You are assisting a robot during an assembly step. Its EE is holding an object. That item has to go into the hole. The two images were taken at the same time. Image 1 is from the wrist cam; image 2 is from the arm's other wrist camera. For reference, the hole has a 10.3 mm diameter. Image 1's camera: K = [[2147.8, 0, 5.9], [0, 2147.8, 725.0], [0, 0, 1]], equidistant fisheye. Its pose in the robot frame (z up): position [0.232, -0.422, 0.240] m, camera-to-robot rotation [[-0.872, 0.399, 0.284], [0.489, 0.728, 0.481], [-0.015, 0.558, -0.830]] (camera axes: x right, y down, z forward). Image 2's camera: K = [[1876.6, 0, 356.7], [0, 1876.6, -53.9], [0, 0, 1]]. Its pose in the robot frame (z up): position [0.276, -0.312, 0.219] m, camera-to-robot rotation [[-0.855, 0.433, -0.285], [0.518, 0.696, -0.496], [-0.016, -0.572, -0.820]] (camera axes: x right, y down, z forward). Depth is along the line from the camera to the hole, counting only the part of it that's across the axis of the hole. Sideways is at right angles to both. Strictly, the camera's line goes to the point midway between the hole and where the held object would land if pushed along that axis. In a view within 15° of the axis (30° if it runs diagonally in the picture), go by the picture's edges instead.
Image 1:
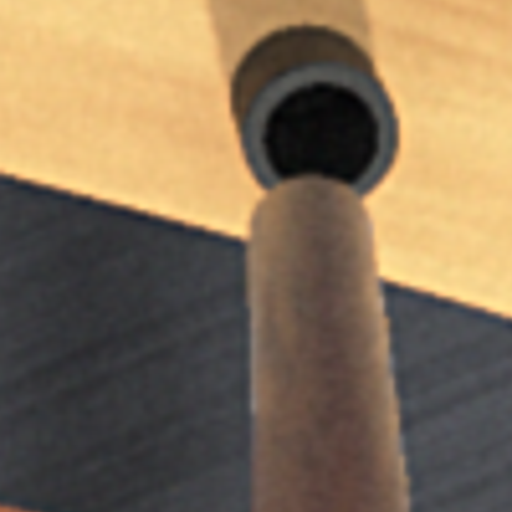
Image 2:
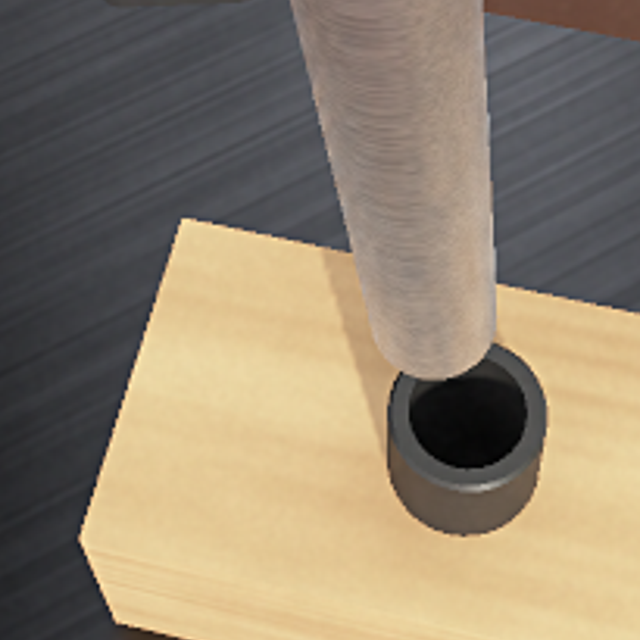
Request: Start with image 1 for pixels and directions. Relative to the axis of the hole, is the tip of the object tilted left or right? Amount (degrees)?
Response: right, 6 degrees
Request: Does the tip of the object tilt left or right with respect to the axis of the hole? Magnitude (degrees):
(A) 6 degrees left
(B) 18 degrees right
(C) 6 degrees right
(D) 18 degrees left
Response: C
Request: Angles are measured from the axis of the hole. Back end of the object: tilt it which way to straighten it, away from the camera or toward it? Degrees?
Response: Toward the camera, 5°
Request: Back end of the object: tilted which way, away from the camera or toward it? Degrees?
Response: Away from the camera, 5°
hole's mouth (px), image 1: (321, 138)
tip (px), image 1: (310, 233)
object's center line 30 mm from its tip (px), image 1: (326, 441)
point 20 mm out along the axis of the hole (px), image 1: (351, 218)
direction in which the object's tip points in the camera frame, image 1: [0.08, -0.65, 0.76]
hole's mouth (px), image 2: (467, 411)
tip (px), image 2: (433, 317)
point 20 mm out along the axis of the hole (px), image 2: (476, 316)
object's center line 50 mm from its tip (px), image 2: (392, 37)
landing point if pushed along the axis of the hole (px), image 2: (429, 420)
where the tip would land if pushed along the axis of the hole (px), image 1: (282, 144)
